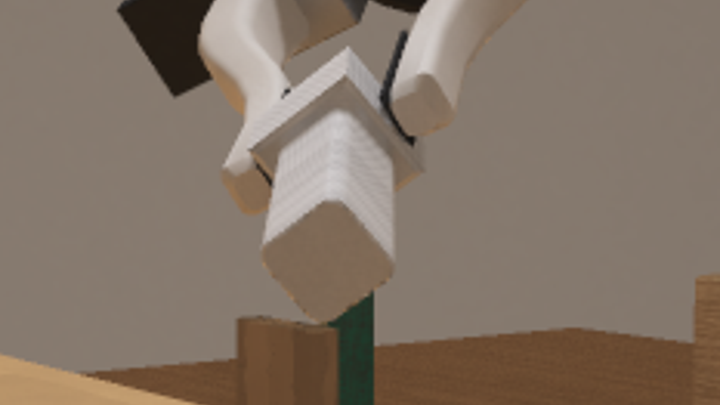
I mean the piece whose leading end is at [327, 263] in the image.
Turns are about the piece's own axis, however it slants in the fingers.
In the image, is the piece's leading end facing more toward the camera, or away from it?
Toward
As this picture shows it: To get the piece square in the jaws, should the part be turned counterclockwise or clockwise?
Clockwise
